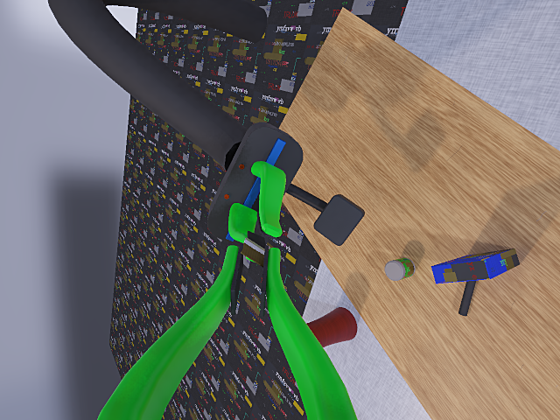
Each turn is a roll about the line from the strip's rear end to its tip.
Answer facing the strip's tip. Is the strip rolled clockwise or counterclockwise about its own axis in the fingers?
counterclockwise
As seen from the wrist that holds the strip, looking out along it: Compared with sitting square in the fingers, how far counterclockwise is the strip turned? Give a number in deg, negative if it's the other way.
-31
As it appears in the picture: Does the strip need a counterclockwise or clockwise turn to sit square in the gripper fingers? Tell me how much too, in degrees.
counterclockwise, 31 deg
